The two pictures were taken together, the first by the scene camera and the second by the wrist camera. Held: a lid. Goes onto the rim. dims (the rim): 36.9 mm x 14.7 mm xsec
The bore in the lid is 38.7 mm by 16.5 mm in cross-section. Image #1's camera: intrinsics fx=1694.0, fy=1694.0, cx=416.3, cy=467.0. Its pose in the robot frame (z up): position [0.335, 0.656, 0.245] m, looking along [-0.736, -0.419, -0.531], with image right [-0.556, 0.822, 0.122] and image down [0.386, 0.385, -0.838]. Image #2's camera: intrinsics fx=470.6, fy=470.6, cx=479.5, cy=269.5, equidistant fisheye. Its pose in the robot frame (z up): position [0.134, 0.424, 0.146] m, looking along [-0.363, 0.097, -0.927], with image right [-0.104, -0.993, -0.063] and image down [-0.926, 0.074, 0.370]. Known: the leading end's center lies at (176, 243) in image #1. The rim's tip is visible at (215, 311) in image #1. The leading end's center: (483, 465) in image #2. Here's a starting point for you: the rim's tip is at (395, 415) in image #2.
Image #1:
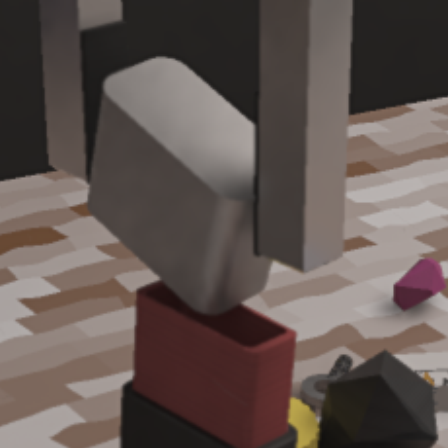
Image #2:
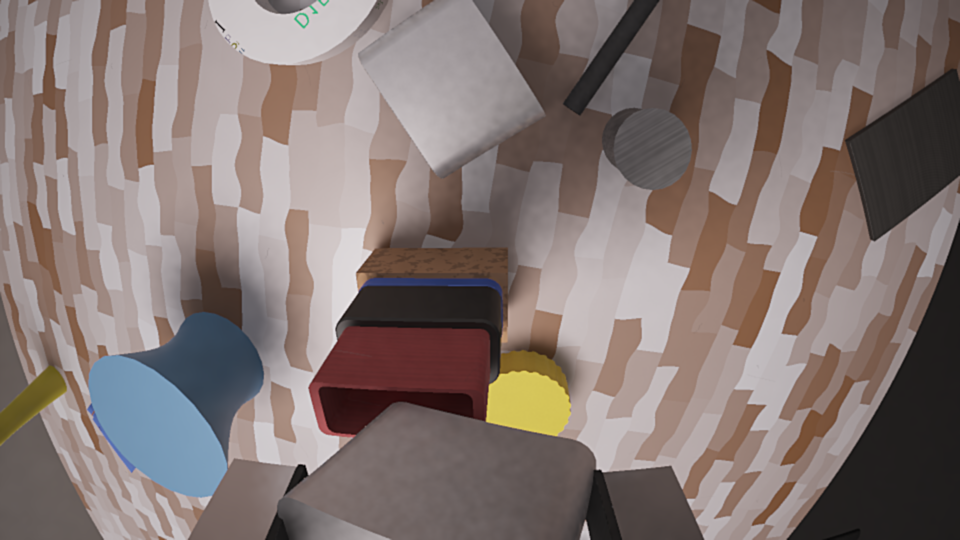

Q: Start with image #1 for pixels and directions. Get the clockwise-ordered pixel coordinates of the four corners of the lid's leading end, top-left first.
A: (76, 201), (148, 169), (276, 284), (206, 322)

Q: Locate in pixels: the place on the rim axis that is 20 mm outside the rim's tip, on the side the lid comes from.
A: (221, 227)

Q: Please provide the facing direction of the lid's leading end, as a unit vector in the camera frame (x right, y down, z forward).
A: [-0.25, 0.62, 0.74]

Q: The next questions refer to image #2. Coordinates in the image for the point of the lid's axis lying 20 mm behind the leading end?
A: (440, 530)

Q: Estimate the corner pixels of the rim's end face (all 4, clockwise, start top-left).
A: (306, 381), (483, 389), (485, 445), (320, 434)

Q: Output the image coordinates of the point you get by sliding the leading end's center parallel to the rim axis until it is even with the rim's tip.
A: (485, 439)

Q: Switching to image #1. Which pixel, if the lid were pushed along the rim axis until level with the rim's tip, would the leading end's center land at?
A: (174, 273)

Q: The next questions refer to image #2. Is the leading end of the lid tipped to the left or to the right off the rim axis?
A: Right

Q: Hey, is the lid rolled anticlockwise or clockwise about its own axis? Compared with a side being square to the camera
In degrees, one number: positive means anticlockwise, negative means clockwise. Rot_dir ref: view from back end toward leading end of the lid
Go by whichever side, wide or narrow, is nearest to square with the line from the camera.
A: 23

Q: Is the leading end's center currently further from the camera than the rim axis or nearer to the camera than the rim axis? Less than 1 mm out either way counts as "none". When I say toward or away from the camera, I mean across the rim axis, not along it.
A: Further

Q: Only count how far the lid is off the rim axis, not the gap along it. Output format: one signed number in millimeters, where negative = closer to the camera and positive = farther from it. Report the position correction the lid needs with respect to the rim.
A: -1.6

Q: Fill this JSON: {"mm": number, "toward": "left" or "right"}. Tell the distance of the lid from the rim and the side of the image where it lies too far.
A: {"mm": 19.3, "toward": "right"}

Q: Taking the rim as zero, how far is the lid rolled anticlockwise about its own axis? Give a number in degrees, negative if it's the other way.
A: -1

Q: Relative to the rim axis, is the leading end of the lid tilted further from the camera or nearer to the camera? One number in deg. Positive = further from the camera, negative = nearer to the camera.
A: 5

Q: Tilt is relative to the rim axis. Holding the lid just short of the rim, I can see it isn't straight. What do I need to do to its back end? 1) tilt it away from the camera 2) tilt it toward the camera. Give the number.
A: 1

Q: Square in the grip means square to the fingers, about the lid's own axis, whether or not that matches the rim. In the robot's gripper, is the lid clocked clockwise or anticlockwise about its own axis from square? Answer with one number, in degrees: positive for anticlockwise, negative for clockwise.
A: -2

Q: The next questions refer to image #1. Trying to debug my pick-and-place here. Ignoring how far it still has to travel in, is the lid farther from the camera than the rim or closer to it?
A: Farther

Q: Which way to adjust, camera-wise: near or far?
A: Near.
